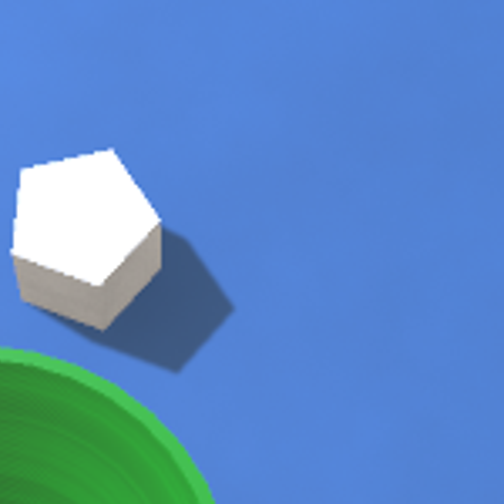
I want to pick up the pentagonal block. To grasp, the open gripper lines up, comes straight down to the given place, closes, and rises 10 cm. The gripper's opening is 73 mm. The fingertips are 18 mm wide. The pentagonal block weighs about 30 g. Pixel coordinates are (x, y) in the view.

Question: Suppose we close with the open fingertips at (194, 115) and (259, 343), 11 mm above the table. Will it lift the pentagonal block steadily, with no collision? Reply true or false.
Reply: false
